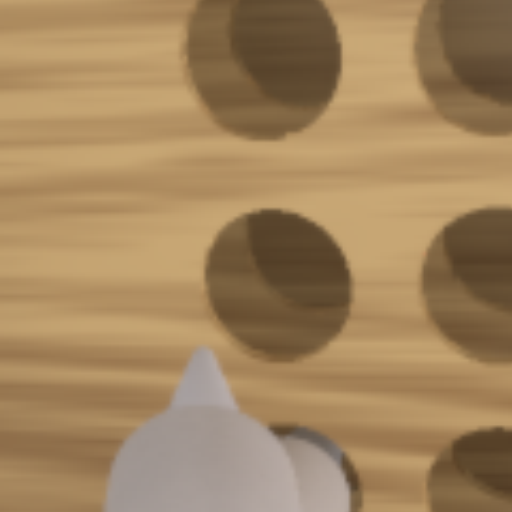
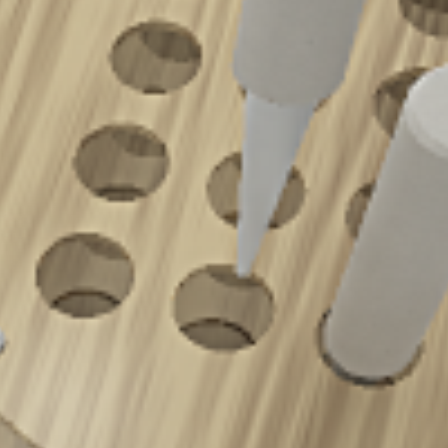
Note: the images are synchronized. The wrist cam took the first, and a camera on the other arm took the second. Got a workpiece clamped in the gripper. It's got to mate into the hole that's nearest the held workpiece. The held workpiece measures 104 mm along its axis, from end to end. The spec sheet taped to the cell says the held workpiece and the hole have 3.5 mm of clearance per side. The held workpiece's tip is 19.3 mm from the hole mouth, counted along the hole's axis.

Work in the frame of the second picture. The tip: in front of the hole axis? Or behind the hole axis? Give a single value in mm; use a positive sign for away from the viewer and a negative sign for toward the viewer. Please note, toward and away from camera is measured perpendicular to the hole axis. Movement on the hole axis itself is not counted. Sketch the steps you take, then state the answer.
The second picture: tip at (242, 271), hole at (223, 306)
The first picture: tip at (203, 356), hole at (275, 287)
Let g be the gap along the axis, d the offset away from the second picture's camera, and s the offset to the right in the second picture
s ≈ 2.0 mm
In the second picture it looks 6.2 mm out along the axis: 0.48 g + 0.88 d - 0.01 s = 6.2
In the first picture it looks 10.2 mm out along the axis: 0.34 g - 0.68 d + 0.65 s = 10.2
Solving: g = 19.3 mm, d = -3.4 mm
So: -3.4
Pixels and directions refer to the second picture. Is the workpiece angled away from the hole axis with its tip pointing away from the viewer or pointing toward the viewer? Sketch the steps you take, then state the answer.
Tip at (242, 271)
30 mm back along its center line: (275, 124)
If it were straight, that would be at (265, 164)
The difference has a component of 46.3 px away from the viewer
At about 5.87 px/mm, that's 46.3 / 5.87 = 7.9 mm
Its back end leans asin(7.9 / 30) = 15° that way, so its tip points toward the viewer
So: toward
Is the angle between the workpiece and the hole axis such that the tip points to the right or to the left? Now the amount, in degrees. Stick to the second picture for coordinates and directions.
1 degree left
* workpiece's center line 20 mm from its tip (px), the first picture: (203, 418)
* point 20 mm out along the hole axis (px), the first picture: (231, 338)
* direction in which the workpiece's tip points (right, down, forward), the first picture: [-0.07, -0.40, 0.92]
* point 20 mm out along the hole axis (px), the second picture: (234, 248)
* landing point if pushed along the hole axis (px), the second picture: (230, 326)
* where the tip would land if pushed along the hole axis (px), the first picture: (247, 306)
